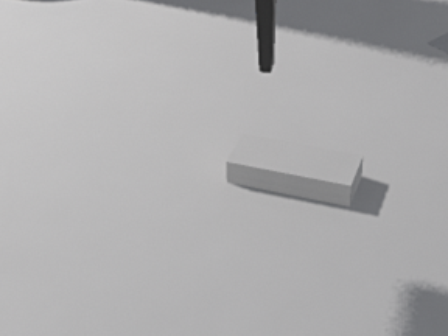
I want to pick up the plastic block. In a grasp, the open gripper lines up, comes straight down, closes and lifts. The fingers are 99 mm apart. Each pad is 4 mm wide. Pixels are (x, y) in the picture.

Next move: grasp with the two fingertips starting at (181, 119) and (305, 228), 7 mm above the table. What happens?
A finger catches its edge, and pushes it aside.
